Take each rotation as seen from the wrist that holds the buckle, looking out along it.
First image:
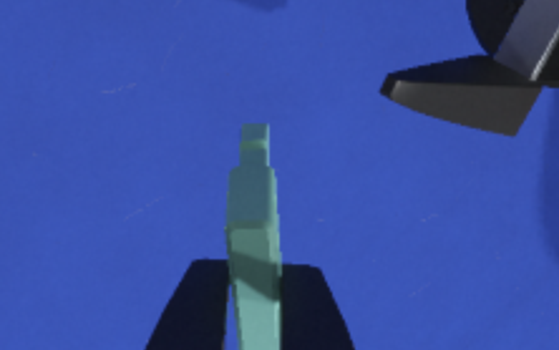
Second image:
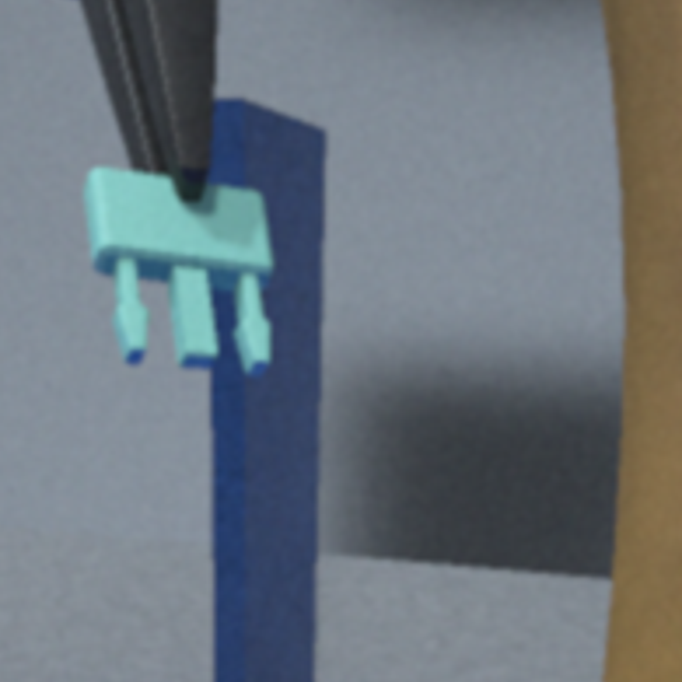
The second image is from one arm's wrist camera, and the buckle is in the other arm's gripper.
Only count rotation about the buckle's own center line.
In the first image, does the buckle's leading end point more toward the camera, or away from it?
away

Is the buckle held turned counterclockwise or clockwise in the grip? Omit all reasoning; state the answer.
counterclockwise

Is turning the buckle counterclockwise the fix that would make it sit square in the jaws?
no
